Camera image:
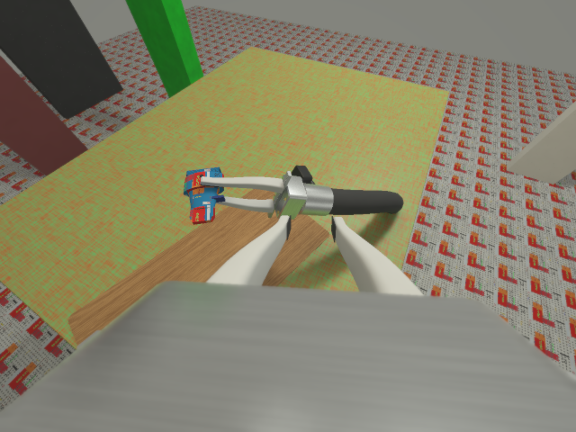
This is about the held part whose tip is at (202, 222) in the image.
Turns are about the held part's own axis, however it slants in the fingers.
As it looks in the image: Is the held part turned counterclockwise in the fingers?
yes
